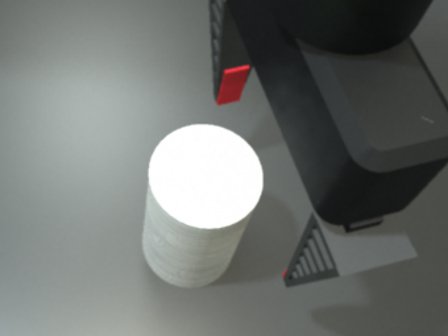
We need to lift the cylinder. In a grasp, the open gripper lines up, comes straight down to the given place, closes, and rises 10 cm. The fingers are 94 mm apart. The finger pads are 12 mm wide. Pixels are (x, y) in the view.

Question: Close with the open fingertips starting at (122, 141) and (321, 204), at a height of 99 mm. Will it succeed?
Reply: No
